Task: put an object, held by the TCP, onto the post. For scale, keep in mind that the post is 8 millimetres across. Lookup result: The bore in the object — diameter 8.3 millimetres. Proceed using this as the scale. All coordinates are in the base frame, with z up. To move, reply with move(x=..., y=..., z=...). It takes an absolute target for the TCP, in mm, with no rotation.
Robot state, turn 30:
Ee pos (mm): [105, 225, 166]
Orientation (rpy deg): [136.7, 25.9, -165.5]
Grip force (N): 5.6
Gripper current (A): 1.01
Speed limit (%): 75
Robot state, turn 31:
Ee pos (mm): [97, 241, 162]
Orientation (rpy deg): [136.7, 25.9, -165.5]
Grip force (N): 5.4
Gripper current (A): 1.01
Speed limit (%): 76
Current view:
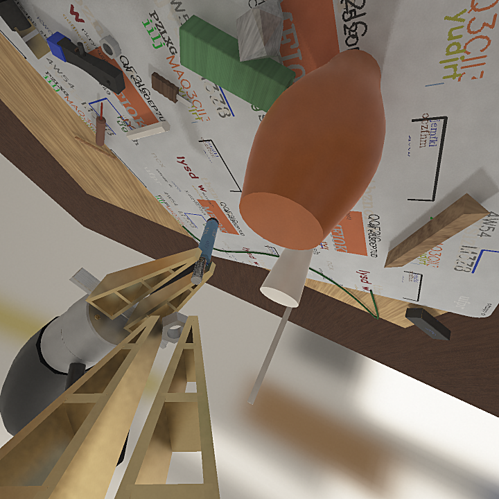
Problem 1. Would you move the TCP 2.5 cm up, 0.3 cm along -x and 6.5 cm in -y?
move(x=94, y=176, z=187)
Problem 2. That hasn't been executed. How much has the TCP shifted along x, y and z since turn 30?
[-8, 16, -4]
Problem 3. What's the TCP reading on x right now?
97 mm
